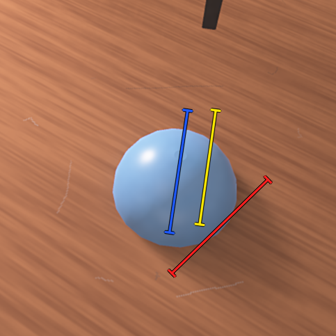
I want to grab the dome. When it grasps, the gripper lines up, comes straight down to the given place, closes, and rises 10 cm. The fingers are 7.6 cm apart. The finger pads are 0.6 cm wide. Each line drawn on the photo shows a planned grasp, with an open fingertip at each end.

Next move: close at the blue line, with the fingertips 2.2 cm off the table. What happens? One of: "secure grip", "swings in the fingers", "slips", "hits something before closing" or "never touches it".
slips
